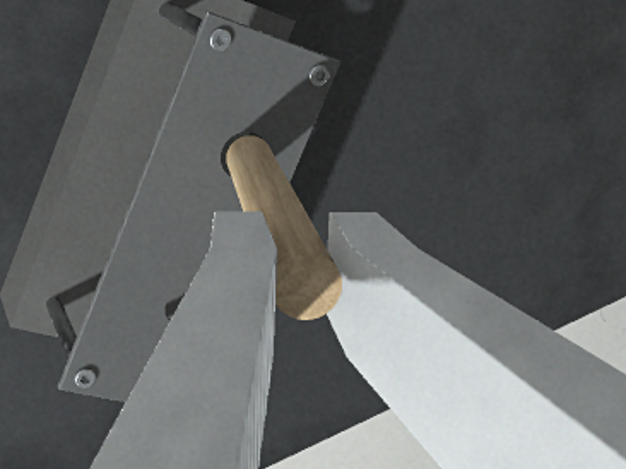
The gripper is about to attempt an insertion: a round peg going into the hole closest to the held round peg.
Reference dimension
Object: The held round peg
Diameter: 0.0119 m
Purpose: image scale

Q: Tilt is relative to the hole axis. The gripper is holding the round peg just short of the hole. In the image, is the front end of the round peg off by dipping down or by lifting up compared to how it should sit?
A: down
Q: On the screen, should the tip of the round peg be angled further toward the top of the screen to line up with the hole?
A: Yes
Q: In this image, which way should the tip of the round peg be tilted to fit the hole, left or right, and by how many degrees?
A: Left, 17 degrees
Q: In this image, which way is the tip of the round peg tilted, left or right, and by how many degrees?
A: Right, 17 degrees
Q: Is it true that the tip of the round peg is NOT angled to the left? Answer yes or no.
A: yes
